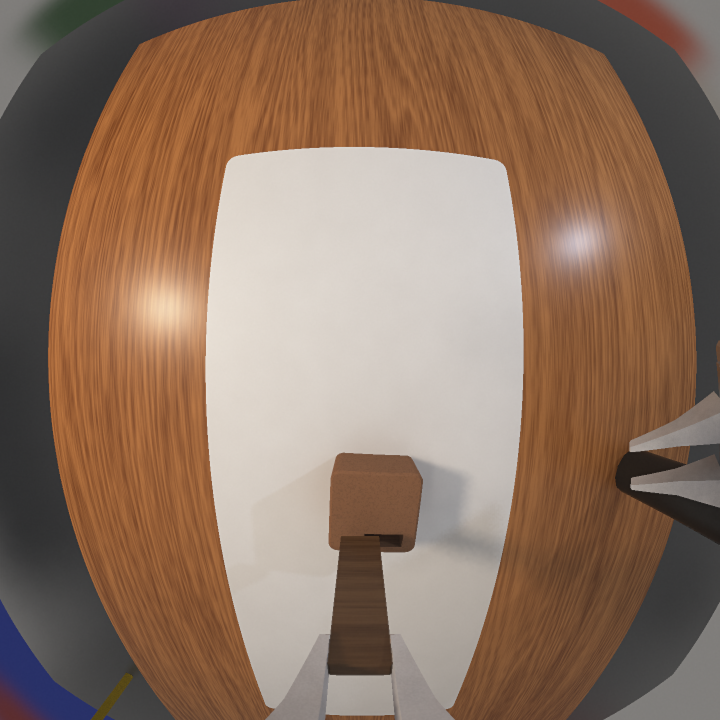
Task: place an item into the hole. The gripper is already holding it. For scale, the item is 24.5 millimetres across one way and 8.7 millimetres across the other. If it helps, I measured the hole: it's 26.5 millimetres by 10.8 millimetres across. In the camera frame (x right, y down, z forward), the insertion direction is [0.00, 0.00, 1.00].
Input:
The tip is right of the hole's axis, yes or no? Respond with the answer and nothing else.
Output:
no
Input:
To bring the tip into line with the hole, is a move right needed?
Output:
yes
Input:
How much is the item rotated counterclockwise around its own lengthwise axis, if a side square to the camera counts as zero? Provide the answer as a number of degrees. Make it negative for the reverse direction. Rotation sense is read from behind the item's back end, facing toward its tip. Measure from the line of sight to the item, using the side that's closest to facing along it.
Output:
0.0
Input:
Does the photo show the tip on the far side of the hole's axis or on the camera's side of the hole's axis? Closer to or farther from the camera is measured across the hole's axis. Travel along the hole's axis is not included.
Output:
camera's side
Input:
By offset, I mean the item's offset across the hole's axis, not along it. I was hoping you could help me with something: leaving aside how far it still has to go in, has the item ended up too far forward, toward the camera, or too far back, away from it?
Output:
forward
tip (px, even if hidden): (359, 540)
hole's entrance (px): (383, 541)
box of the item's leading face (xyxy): [342, 536, 377, 544]
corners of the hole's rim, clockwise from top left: (364, 534), (402, 534), (401, 547), (363, 546)
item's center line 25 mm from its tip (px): (359, 562)
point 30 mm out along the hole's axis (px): (386, 565)
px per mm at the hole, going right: 1.4
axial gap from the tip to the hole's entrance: 12.5 mm
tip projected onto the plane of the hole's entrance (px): (359, 531)
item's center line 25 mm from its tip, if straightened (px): (359, 562)
